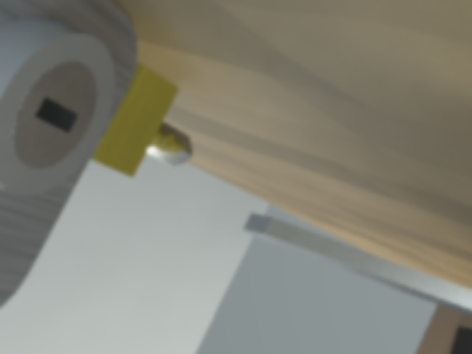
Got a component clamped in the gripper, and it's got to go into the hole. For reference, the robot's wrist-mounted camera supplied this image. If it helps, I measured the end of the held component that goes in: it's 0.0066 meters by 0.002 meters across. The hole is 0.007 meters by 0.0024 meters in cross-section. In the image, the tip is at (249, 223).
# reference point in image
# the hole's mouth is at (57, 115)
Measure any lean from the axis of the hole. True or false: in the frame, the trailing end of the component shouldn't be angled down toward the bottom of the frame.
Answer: False
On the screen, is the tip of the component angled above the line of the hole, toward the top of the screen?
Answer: No
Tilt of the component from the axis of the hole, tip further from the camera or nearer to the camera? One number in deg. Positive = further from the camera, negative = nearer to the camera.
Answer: -1
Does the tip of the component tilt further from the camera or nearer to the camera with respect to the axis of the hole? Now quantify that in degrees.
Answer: nearer, 1 degree
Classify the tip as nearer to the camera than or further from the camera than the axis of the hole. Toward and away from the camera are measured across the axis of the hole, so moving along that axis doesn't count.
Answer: further
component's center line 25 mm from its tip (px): (458, 299)
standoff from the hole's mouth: 22.6 mm
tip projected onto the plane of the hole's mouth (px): (63, 143)
